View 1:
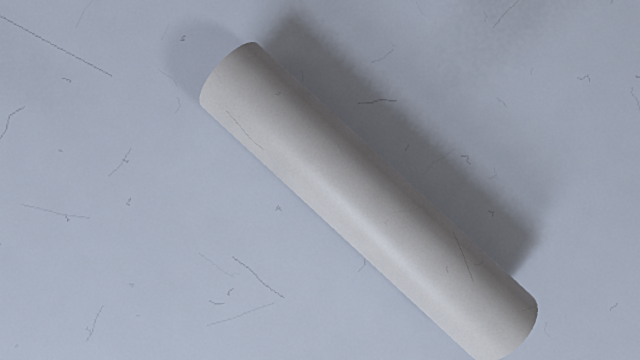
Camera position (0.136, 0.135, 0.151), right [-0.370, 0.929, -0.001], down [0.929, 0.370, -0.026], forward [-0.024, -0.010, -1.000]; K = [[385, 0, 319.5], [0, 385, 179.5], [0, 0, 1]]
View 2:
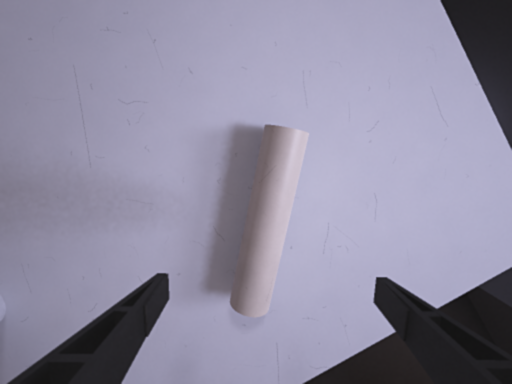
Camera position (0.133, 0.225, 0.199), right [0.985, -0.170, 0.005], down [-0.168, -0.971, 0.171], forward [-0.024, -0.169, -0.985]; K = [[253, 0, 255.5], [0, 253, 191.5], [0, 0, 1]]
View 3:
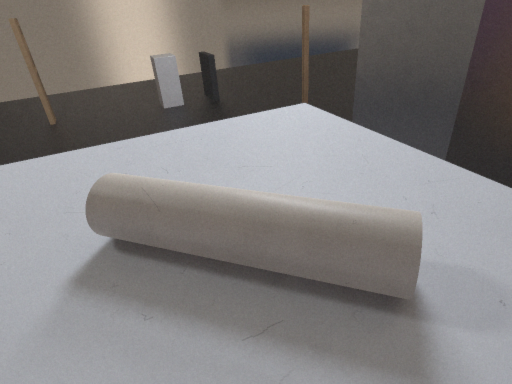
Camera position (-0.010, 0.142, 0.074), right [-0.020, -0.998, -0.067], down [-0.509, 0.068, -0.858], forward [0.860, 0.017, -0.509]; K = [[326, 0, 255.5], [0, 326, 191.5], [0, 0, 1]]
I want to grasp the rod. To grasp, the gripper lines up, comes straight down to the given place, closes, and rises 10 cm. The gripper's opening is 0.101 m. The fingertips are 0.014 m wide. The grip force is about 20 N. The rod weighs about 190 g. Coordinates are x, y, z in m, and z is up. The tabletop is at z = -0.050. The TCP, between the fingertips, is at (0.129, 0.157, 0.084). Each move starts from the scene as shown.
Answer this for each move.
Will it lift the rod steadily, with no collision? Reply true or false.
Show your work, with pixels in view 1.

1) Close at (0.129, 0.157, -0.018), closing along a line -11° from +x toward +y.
Open fingertips: (309, 293) and (433, 98)
Their height above the table: 0.032 m
Way in: clear.
The fingers overlap it by 0.007 m from their tips.
They meet a corner or a slope.
That's too steep for friction to hold.
Answer: false

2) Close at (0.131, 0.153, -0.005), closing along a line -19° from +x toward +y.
Open fingertips: (286, 291) and (447, 101)
Their height above the table: 0.045 m
Way in: clear.
Between the pads: nothing. They close 0.005 m short of it.
Answer: false

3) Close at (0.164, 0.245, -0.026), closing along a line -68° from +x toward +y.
Open fingertips: (411, 336) and (634, 337)
Their height above the table: 0.024 m
Way in: clear.
The fingers overlap it by 0.015 m from their tips.
They only catch its edge, so the first finger pushes it aside.
Answer: false

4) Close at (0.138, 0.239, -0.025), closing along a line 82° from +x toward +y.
Open fingertips: (433, 224) and (629, 334)
Their height above the table: 0.025 m
Way in: a finger hits the rod at (424, 235).
Answer: false
